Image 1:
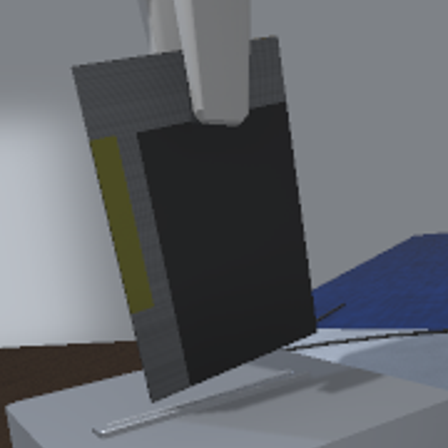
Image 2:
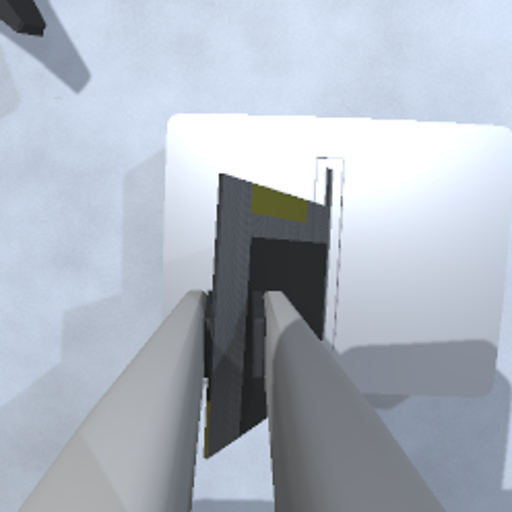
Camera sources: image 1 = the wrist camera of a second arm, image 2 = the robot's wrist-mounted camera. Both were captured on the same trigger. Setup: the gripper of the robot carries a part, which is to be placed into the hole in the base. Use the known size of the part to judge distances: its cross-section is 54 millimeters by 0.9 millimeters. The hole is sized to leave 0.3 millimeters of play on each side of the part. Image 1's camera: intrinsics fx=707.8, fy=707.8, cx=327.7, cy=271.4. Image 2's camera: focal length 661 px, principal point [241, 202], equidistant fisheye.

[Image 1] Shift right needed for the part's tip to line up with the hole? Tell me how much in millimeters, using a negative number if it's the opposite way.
-10.0
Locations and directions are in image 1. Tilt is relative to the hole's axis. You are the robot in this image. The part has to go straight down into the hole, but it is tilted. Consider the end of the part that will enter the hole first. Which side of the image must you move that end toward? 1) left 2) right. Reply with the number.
1
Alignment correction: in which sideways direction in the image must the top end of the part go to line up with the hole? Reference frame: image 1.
Right
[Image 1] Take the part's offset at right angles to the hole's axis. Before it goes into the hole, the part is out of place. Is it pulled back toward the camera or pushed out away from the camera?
Pushed out
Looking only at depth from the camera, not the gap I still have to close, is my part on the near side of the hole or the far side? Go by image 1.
It's on the far side.
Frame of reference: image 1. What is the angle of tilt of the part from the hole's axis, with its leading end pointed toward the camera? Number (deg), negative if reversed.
-14
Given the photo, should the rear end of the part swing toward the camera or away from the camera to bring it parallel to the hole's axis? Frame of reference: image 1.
Away
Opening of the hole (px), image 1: [207, 396]
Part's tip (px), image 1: [240, 365]
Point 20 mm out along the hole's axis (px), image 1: [197, 325]
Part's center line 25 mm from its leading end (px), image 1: [225, 284]
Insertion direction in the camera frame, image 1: [0.12, 0.99, 0.12]
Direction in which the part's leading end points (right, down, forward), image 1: [0.12, 0.93, 0.36]
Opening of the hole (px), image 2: [325, 256]
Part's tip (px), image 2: [323, 294]
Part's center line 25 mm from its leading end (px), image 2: [301, 299]
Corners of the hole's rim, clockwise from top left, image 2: [327, 172], [331, 172], [323, 337], [318, 337]
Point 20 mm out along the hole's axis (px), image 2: [322, 266]
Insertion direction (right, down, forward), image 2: [0.17, -0.07, 0.98]
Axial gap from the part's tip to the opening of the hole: 6.0 mm
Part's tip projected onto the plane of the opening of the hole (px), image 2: [324, 290]
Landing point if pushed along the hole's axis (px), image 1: [243, 385]
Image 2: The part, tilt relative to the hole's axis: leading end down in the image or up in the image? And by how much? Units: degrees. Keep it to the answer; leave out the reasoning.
8 degrees down
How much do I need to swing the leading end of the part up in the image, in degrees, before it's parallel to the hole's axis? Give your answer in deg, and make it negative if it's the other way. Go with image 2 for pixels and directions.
8
